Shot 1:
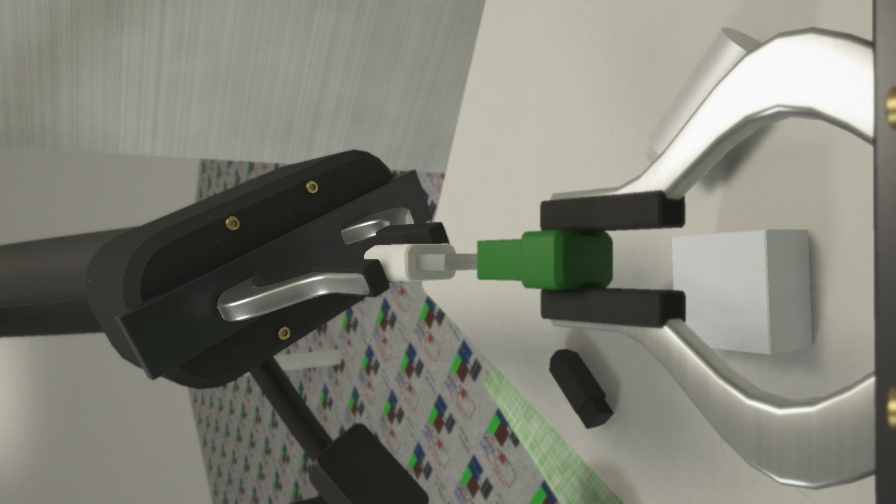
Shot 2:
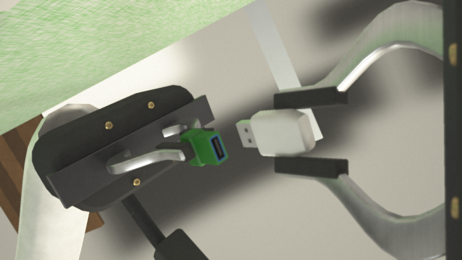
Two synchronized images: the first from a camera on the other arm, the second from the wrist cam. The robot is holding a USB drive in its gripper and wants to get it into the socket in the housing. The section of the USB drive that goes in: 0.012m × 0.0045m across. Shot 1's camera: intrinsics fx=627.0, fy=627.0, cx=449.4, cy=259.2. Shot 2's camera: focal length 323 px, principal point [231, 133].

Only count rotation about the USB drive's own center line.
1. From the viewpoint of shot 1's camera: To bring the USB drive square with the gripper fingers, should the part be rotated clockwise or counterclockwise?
counterclockwise
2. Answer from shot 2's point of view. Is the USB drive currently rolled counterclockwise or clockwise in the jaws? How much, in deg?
25° counterclockwise
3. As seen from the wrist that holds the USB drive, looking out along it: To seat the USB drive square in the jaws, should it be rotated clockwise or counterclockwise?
clockwise
